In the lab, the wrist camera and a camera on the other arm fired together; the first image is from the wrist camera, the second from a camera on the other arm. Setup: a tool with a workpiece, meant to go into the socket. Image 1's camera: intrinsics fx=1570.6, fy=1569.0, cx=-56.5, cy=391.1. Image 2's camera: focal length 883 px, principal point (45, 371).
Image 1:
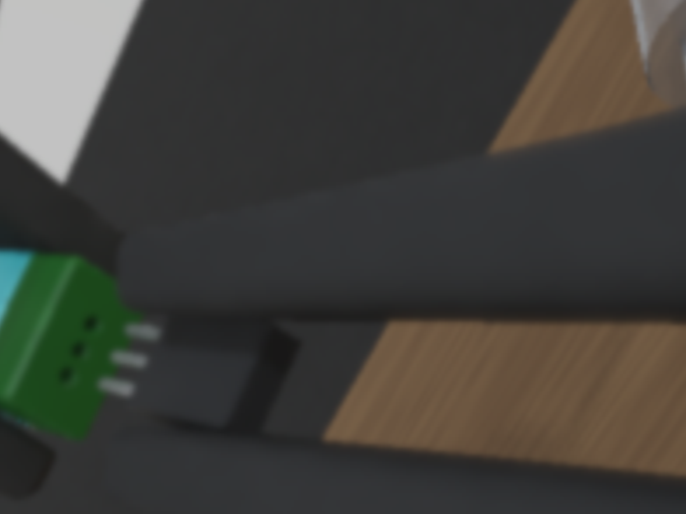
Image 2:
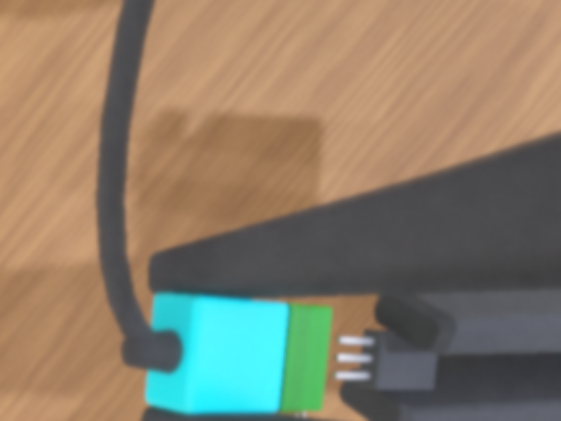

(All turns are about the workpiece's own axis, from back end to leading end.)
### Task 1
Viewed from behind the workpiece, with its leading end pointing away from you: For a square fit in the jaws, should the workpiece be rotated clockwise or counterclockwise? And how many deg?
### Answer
23 degrees counterclockwise

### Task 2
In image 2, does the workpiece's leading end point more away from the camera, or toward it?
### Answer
toward

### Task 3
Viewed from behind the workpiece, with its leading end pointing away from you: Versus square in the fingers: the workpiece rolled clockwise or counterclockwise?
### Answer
clockwise

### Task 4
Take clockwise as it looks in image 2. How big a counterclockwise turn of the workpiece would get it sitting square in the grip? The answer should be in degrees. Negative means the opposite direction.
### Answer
-23
